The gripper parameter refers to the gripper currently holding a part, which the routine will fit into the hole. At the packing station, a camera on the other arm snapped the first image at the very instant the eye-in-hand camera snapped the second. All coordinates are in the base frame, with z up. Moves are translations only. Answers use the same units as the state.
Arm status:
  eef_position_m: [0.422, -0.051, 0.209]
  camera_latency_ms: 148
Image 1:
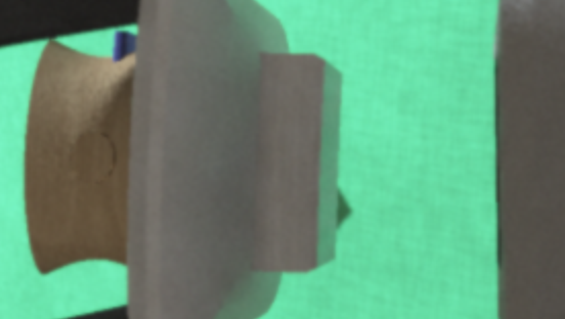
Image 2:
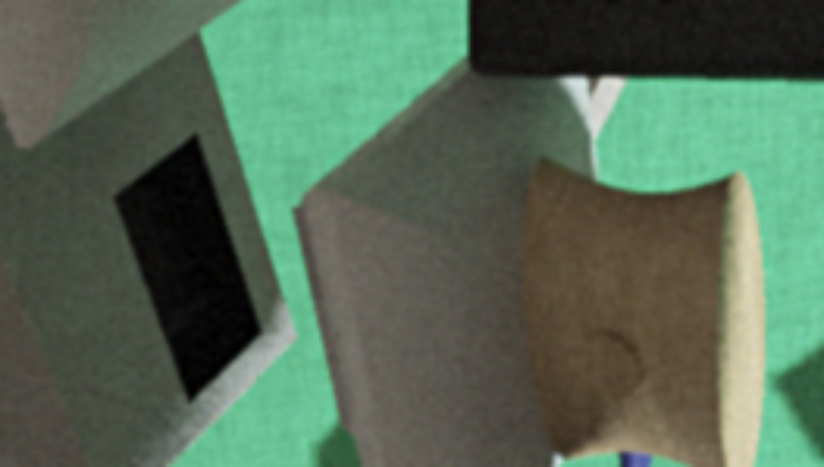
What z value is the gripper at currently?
0.209
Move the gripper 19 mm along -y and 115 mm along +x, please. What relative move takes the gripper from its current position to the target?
[0.115, -0.019, 0.000]
